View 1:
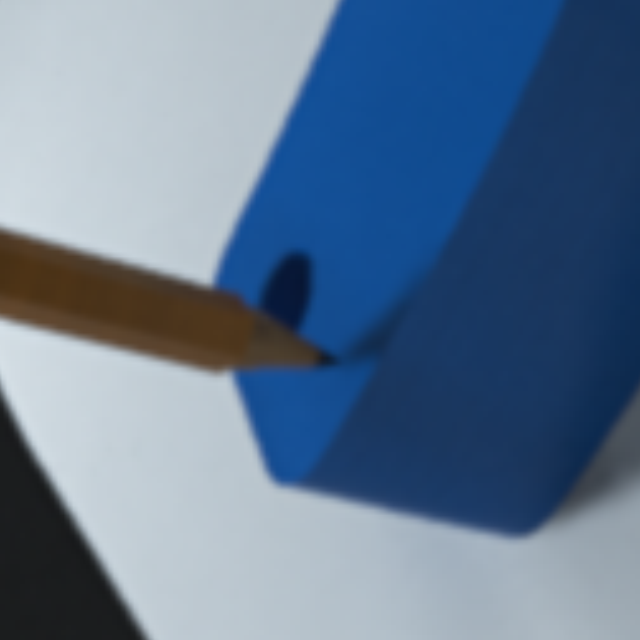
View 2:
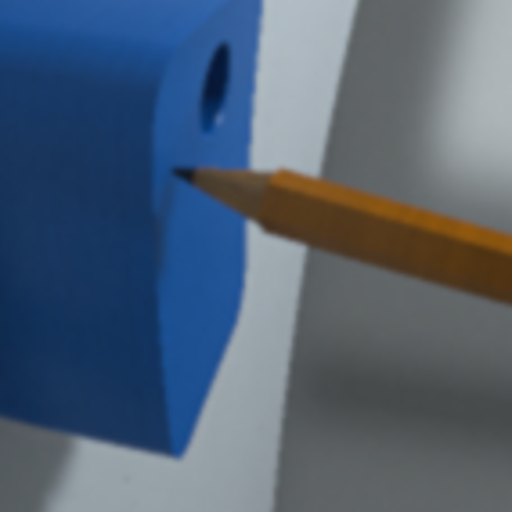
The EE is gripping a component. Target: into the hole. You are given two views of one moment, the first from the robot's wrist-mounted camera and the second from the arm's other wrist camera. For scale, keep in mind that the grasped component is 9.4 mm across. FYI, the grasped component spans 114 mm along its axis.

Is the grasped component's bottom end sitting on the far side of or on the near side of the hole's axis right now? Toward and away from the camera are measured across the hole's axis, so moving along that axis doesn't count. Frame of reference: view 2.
near side
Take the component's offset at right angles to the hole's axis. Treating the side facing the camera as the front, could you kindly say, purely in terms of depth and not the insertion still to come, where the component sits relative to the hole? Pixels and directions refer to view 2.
In front of it
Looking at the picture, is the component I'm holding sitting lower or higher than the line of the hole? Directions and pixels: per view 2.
lower
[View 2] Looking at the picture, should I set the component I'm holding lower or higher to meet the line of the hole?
higher
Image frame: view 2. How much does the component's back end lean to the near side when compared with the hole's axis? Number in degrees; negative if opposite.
5
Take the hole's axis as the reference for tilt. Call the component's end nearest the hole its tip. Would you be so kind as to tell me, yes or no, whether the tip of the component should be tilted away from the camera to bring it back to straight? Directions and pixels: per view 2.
No
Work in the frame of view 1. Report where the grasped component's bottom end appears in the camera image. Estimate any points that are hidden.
[336, 362]
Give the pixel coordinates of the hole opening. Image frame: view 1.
[282, 301]
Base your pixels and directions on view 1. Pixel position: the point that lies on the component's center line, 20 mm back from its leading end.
[199, 326]
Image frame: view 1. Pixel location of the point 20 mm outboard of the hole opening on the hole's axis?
[150, 261]
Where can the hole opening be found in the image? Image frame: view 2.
[216, 90]
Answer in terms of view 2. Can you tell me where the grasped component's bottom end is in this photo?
[173, 170]
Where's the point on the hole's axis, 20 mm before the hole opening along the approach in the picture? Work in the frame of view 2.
[334, 110]
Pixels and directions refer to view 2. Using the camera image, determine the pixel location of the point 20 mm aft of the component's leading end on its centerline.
[298, 208]
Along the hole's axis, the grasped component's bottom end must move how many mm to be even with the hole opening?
0.2 mm
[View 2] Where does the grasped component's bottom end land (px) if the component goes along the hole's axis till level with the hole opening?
[171, 169]
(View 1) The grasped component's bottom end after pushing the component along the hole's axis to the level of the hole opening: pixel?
[338, 363]
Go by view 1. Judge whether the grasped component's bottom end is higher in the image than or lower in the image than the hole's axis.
lower
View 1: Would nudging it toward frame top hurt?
No
